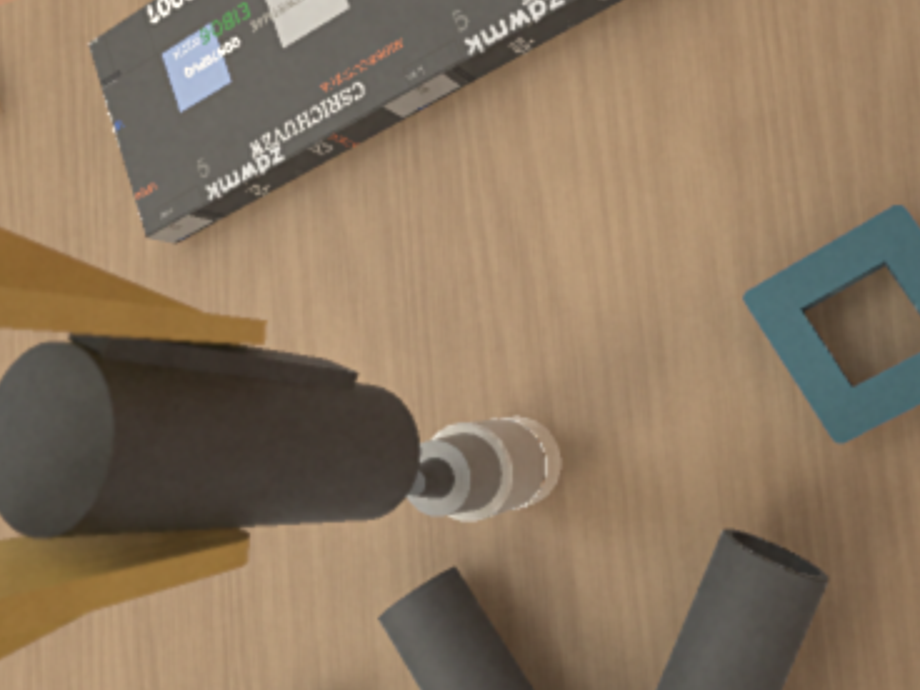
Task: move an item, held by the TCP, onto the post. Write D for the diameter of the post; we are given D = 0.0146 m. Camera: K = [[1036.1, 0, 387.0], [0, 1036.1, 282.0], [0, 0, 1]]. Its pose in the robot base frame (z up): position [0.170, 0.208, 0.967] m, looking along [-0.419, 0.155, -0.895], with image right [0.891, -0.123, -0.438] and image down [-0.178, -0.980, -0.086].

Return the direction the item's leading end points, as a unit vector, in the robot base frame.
[0.11, -0.09, -0.99]
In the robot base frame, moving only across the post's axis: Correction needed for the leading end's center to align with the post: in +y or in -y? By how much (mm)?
6.1 mm -y
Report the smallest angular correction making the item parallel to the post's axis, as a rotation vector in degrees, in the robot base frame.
[5, 6, 0]
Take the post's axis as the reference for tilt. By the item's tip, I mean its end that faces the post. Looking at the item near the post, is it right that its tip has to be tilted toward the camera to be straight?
No
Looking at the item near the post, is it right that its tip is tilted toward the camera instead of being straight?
Yes
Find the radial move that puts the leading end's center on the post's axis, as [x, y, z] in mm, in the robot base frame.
[-4.4, -6.1, 0.0]
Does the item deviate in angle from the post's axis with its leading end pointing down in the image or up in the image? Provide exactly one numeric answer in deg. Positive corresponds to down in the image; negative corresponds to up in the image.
6
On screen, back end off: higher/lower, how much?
Higher, 6°
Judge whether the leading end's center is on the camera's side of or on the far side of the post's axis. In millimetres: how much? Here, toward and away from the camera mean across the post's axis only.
4.7 mm to the camera's side
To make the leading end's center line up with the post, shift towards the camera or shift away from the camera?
Away
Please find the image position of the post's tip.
[413, 482]
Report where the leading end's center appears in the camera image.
[364, 451]
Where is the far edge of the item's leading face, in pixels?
[310, 462]
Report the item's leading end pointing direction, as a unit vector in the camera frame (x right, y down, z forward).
[0.54, 0.16, 0.83]
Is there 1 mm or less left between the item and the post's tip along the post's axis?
No
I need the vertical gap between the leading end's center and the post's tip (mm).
24.8
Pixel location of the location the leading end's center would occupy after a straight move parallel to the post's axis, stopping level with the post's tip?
[432, 442]
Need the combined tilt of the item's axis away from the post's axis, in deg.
8
